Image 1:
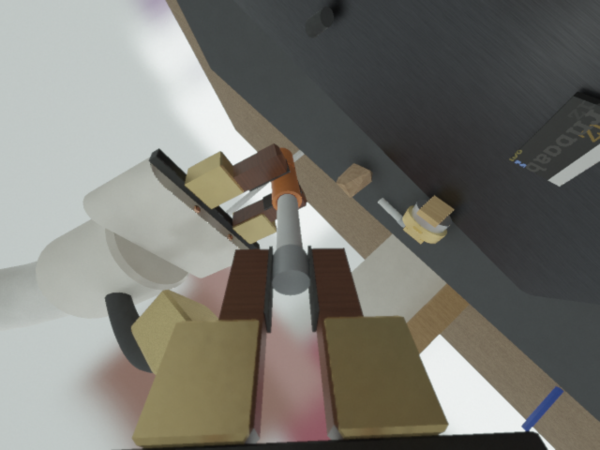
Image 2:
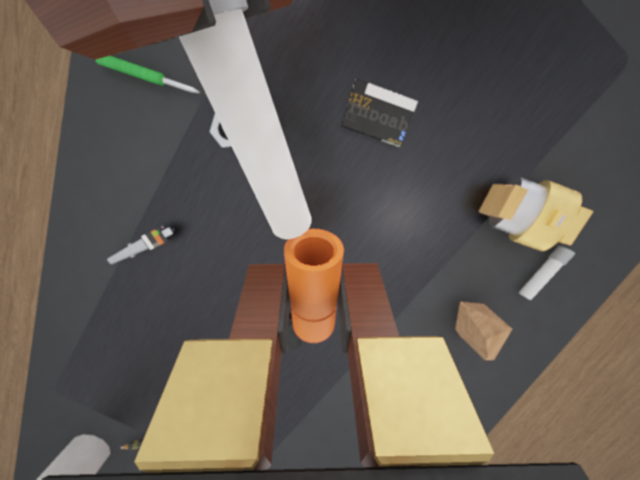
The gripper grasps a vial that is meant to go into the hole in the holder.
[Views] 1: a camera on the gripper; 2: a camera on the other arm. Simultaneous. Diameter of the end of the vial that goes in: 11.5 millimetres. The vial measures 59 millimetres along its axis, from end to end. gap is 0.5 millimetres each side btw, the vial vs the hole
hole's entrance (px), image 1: (287, 202)
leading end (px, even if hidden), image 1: (287, 202)
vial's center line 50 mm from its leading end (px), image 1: (290, 265)
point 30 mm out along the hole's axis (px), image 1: (292, 241)
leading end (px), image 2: (293, 226)
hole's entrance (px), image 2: (313, 248)
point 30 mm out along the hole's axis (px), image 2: (313, 151)
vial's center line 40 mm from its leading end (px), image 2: (225, 59)
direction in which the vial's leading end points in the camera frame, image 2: [0.25, 0.71, 0.66]
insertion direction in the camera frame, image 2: [-0.01, 0.71, 0.71]
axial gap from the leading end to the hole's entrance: 6.6 mm
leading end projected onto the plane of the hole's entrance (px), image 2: (294, 243)
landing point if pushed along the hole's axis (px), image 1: (286, 194)

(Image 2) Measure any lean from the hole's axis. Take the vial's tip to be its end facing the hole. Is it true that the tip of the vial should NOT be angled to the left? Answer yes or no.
no

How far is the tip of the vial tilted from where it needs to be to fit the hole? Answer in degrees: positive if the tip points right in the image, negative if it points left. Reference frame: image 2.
+14.6°

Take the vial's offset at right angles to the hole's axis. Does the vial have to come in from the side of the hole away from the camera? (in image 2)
Yes

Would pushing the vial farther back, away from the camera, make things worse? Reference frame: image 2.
Yes

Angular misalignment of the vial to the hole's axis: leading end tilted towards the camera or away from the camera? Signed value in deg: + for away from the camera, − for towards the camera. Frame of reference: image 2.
-2.7

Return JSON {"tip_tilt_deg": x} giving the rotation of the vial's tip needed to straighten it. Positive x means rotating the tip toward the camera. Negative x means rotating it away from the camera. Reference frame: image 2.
{"tip_tilt_deg": -2.7}

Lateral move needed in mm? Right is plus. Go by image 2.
5.9 mm

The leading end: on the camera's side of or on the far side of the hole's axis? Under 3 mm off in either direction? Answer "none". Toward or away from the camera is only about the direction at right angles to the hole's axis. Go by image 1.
camera's side

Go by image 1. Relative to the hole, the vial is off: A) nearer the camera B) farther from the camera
A
